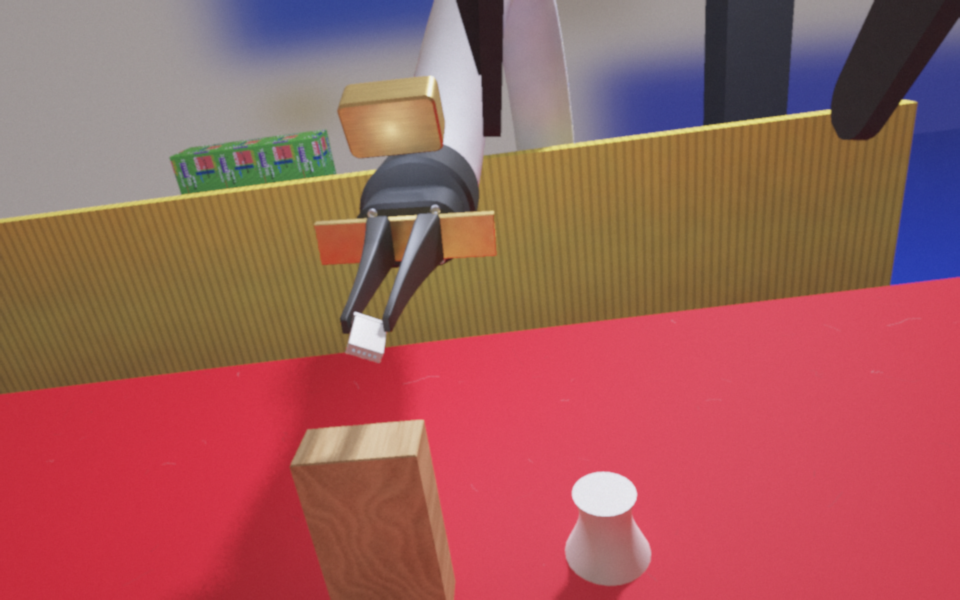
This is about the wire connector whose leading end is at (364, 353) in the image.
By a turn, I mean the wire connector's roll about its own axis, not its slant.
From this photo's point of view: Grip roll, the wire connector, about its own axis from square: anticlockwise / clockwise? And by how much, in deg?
Clockwise, 26 degrees
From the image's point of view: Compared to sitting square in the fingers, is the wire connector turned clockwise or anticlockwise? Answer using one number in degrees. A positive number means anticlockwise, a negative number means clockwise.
-26
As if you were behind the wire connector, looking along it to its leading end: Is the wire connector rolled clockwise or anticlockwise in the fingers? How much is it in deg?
Anticlockwise, 26 degrees
